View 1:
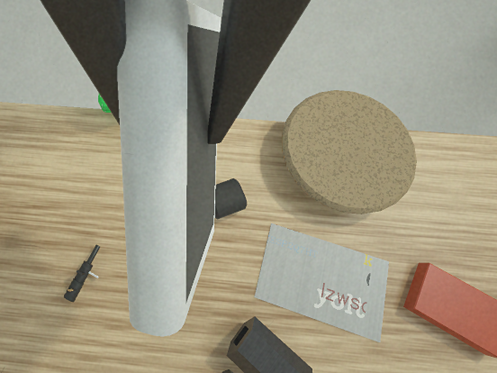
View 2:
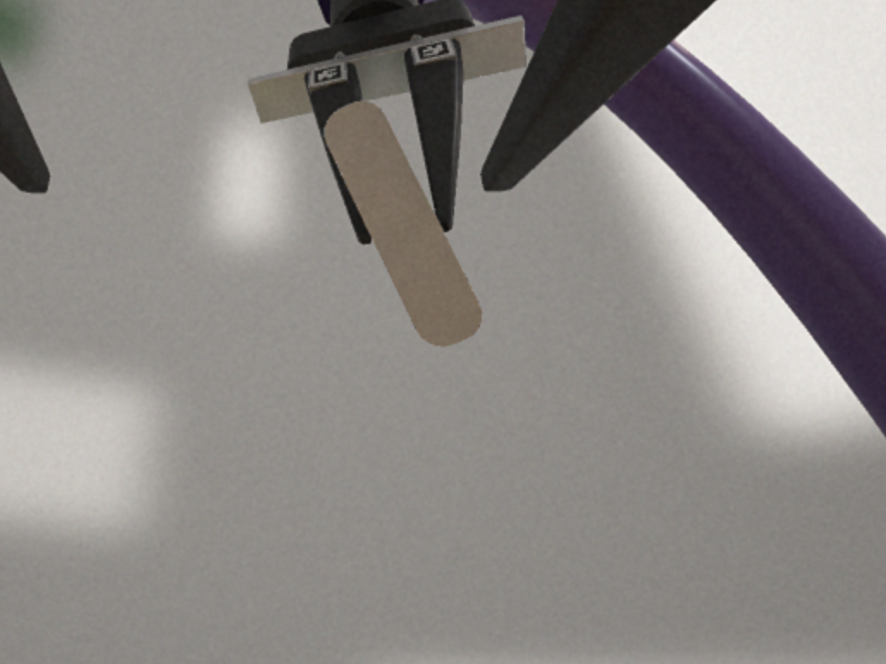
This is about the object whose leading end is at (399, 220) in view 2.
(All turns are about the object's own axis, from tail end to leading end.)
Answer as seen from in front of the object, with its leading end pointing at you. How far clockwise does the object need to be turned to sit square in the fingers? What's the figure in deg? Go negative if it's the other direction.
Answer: 16
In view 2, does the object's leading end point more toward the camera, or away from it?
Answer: Toward
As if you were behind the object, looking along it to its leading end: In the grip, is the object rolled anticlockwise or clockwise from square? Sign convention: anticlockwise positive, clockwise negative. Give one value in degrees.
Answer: -16
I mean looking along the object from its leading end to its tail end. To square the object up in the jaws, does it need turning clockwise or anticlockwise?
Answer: Clockwise
